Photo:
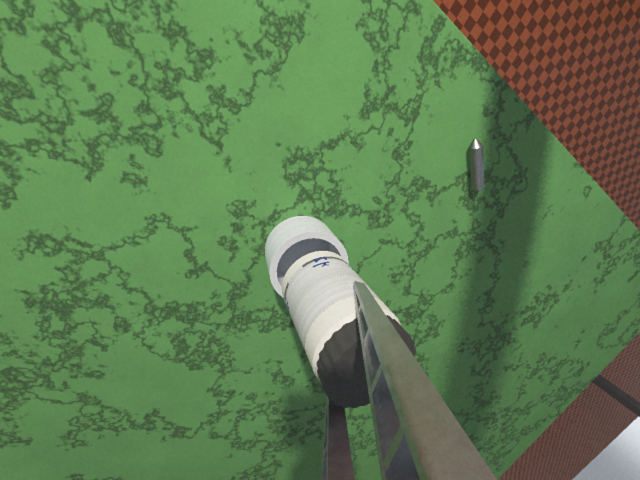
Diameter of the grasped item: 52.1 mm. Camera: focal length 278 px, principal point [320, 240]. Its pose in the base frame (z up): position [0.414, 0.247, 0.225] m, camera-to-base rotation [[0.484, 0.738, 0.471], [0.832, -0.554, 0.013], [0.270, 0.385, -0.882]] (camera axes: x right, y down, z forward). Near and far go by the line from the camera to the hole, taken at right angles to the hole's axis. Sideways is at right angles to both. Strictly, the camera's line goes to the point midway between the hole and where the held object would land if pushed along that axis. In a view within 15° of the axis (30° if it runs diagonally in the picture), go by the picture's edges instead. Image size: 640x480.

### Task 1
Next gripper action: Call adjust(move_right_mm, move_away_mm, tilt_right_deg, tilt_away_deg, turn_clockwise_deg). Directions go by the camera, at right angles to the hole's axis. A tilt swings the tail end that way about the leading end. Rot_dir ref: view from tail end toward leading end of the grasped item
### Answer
adjust(0.5, 0.1, -4, -3, 0)

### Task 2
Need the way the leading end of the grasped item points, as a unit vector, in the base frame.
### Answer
[-0.07, -0.06, -1.00]

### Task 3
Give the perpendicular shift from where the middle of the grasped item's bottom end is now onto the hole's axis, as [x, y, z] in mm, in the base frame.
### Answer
[0.2, 0.4, 0.0]

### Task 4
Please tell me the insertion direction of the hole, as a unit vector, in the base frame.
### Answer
[0.00, 0.00, -1.00]
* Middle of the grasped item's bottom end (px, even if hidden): [316, 281]
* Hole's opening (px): [310, 269]
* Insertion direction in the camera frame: [-0.27, -0.39, 0.88]
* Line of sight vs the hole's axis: 32.2°
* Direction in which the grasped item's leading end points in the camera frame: [-0.35, -0.40, 0.85]
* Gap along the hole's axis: 19 mm
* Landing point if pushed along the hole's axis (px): [309, 269]
